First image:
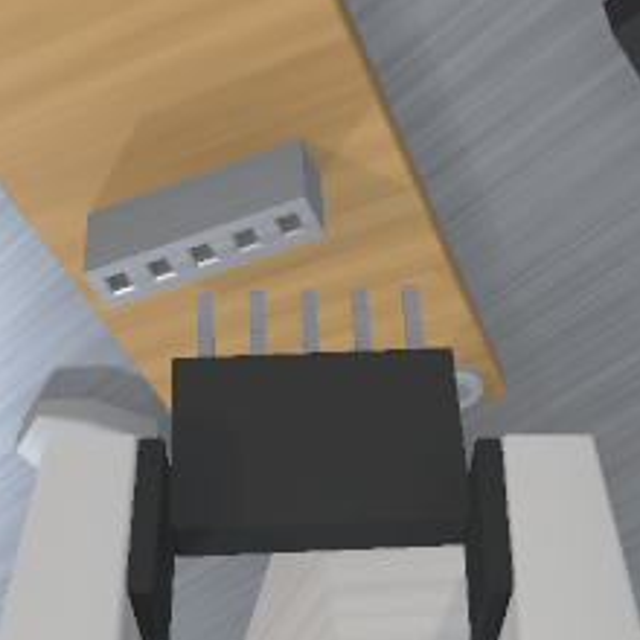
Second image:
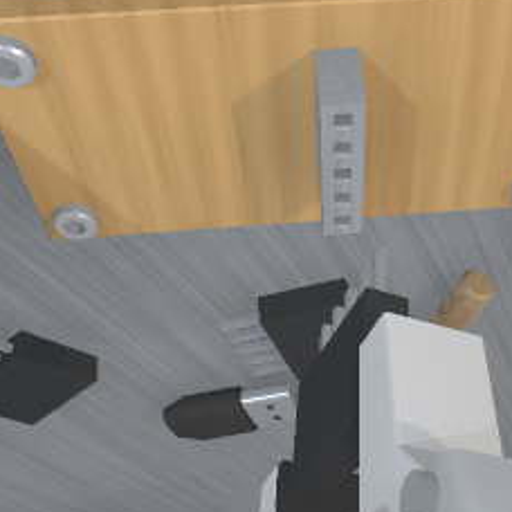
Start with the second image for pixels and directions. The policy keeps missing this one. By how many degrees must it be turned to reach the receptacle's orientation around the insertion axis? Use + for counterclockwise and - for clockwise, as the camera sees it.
22°
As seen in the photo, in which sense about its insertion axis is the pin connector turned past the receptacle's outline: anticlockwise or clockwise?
clockwise
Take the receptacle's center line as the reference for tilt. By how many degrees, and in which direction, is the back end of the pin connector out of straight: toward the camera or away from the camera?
4°, toward the camera
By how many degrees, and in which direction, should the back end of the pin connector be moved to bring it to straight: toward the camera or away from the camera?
4°, away from the camera
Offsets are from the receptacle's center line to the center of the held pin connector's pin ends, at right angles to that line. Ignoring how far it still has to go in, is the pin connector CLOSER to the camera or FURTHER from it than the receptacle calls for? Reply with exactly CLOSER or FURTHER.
FURTHER
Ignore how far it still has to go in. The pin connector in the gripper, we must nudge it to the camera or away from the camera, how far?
To the camera, 12 mm.
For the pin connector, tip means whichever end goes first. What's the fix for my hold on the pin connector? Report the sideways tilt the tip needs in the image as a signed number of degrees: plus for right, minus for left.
-8°
